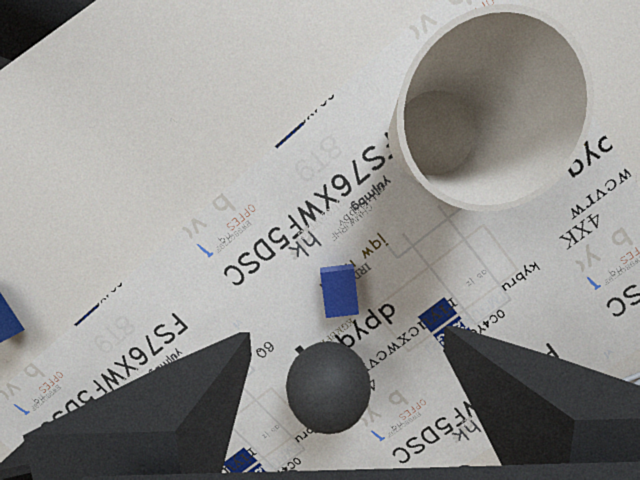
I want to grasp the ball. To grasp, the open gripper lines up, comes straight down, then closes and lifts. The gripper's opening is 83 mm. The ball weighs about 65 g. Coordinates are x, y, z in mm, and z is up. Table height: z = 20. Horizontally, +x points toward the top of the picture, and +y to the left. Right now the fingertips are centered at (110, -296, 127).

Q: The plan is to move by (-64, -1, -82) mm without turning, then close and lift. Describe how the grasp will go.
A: It's held firmly, and lifts cleanly.

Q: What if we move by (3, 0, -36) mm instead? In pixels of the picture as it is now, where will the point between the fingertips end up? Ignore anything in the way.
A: (341, 303)

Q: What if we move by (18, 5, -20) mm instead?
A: (333, 286)
